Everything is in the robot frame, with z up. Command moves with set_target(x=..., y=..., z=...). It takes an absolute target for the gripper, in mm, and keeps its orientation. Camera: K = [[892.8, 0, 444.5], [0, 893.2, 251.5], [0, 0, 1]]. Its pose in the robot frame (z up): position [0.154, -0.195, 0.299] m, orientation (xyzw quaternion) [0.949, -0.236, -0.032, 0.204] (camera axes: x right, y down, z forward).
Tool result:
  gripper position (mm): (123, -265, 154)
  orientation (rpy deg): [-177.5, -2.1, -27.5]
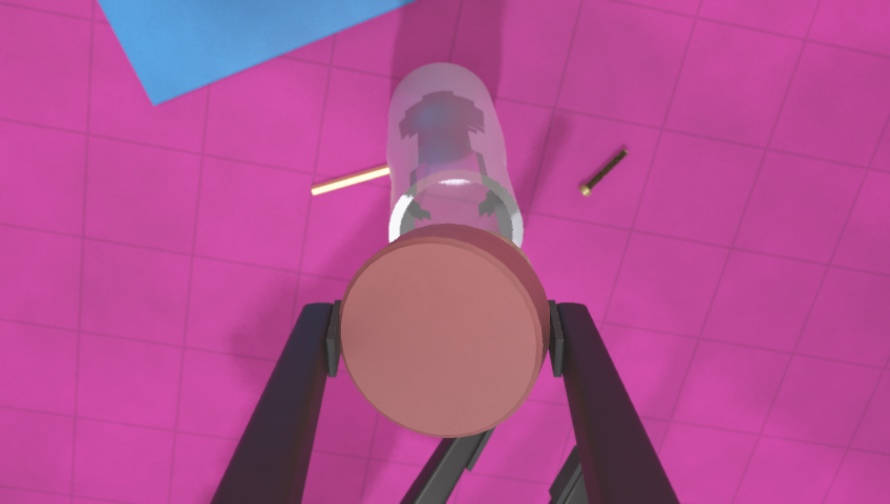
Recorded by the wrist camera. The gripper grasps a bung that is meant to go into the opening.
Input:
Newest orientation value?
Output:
[-177.5, -2.1, -27.5]
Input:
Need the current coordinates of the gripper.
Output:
(123, -265, 154)
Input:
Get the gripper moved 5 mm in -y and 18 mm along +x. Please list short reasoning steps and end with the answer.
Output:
Now at (123, -265, 154)
Move by (18, -5, 0)
x: 123 + 18 = 141
y: -265 - 5 = -270
z: 154 + 0 = 154
Final answer: set_target(x=141, y=-270, z=154)
